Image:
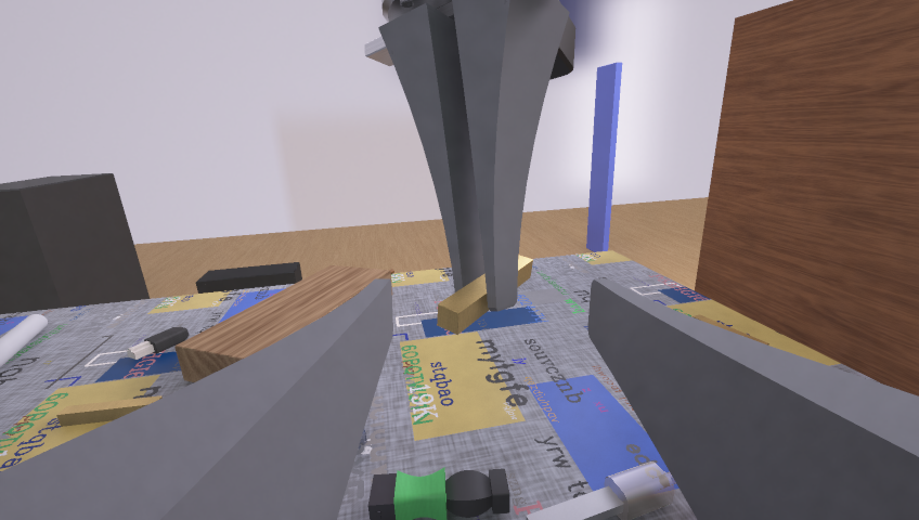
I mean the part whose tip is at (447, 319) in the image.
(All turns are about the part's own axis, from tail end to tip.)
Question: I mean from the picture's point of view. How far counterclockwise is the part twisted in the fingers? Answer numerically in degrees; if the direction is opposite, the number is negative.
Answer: -19
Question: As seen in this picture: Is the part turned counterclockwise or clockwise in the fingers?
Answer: clockwise
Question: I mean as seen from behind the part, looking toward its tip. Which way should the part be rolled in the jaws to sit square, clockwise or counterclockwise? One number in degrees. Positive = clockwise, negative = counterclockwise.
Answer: 19
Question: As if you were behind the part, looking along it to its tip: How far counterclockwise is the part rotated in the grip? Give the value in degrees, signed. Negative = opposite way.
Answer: 19
